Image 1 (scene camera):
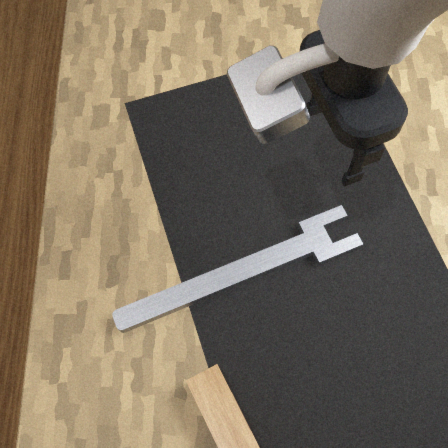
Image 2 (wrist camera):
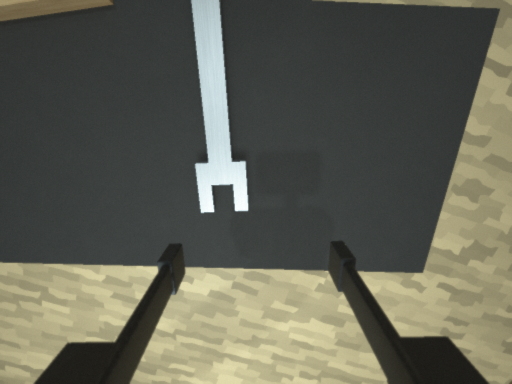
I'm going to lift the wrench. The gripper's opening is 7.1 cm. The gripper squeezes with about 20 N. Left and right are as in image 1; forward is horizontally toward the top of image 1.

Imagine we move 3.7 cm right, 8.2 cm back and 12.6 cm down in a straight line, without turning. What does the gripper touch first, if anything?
Nothing
